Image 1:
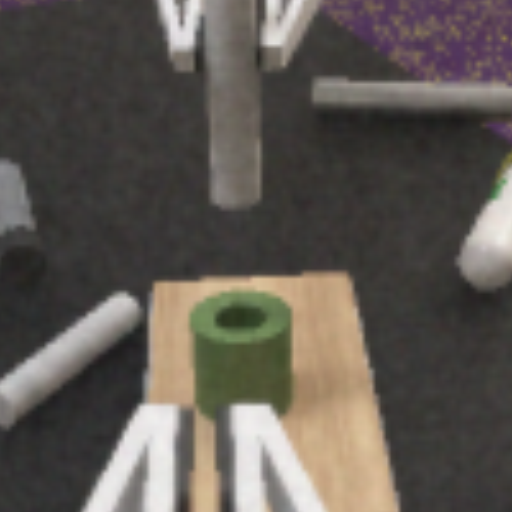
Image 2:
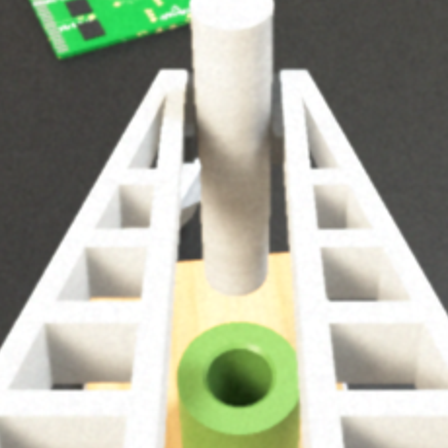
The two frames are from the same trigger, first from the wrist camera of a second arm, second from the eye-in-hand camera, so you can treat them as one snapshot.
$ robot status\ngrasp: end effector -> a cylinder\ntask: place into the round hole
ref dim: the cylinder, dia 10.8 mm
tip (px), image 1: (237, 197)
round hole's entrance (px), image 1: (240, 315)
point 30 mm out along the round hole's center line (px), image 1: (235, 199)
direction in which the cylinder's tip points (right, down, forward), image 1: [0.05, 0.84, 0.54]
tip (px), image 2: (236, 270)
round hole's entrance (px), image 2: (239, 374)
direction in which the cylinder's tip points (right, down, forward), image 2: [0.01, 0.78, 0.62]
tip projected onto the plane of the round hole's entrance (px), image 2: (238, 374)
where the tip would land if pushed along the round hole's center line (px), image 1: (242, 315)
